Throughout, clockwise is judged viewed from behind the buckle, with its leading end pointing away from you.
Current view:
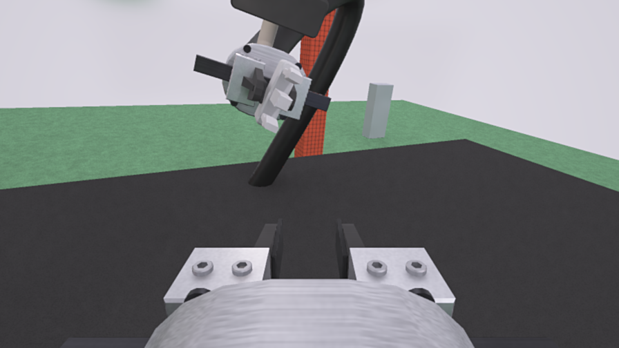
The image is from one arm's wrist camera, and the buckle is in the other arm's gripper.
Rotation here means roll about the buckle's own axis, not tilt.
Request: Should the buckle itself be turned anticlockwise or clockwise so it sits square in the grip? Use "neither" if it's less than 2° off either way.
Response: clockwise
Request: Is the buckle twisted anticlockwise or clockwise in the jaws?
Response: anticlockwise
